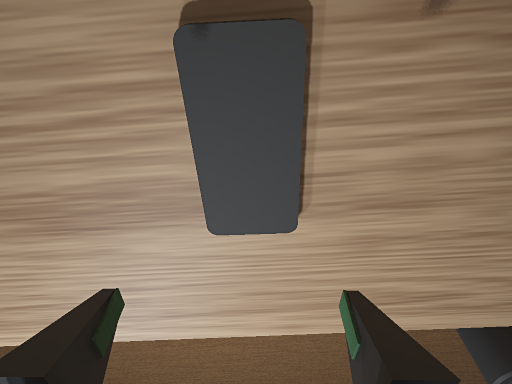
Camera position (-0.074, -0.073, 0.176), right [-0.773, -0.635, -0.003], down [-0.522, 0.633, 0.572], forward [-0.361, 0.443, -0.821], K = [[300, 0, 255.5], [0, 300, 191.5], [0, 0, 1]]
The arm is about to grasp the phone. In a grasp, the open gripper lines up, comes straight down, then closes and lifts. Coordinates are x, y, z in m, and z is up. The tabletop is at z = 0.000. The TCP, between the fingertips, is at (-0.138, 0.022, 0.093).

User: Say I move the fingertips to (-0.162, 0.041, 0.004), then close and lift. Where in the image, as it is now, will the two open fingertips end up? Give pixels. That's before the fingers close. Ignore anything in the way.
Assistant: (185, 218) and (315, 220)

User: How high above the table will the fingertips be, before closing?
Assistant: 0.004 m

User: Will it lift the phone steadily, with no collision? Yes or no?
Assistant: Yes
